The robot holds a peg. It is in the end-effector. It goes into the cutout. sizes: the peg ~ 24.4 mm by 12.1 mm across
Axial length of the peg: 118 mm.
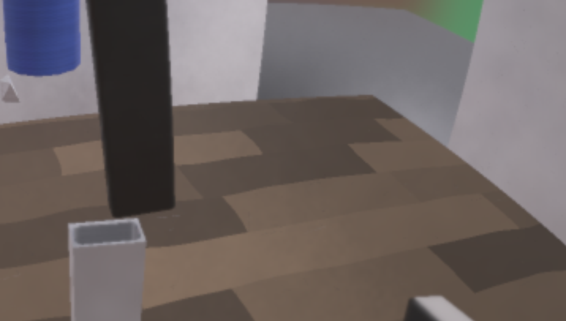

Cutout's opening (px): (106,232)
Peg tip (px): (141,206)
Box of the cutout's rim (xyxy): [73, 221, 140, 244]
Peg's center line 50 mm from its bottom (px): (133,84)
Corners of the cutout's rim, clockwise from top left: (73,226), (134,221), (140,239), (76,244)
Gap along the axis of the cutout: 0.0116 m
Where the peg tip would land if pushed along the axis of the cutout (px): (140,231)
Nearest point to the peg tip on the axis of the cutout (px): (106,207)
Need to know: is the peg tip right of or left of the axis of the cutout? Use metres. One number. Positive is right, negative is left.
+0.0131
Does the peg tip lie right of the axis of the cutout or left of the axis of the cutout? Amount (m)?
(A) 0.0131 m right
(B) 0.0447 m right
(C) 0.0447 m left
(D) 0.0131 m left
A
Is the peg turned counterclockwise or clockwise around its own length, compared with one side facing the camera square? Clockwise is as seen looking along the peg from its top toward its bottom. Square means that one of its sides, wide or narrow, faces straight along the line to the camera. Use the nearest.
Counterclockwise
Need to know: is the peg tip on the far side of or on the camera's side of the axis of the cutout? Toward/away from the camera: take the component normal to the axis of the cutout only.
Far side
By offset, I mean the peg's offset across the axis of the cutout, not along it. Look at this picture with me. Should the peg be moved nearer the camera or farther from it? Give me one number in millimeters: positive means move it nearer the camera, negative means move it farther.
+1.7 mm
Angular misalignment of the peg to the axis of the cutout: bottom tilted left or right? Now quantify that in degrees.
Right, 5°
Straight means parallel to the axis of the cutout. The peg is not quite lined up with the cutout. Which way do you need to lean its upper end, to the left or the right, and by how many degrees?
To the right, 5°
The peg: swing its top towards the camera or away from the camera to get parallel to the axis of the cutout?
Away
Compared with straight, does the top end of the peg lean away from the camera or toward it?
toward
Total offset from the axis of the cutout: 0.0132 m
